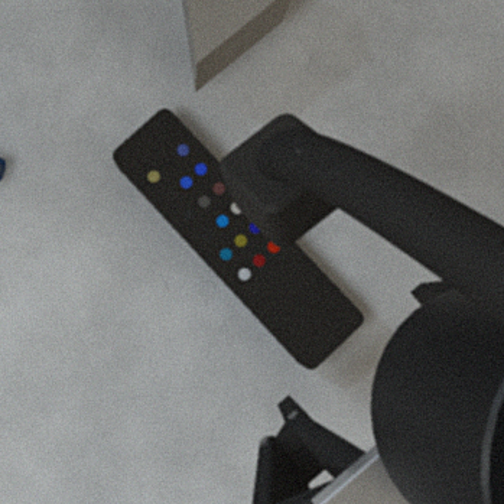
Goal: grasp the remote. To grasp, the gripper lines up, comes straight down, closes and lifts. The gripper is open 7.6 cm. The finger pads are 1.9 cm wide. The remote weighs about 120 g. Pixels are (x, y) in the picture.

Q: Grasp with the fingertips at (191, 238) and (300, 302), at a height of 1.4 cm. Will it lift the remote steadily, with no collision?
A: No
